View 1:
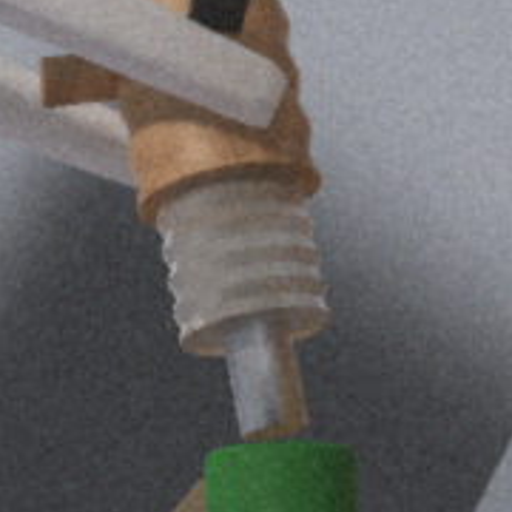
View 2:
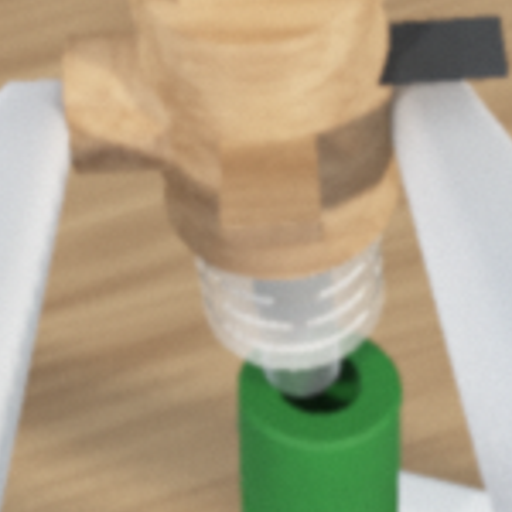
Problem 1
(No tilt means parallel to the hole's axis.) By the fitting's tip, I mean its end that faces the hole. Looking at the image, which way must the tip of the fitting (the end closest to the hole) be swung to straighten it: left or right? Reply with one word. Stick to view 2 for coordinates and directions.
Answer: left
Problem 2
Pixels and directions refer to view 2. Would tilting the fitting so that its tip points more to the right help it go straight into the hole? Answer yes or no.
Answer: no
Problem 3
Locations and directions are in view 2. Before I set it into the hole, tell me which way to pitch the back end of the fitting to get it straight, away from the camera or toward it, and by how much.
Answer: Away from the camera by 8°
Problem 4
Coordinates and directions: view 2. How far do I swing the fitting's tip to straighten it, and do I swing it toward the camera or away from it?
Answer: 8°, toward the camera
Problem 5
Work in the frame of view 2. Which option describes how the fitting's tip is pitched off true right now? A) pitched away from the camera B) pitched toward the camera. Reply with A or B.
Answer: A
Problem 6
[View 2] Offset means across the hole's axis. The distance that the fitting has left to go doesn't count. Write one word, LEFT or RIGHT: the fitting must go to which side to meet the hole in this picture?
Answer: RIGHT
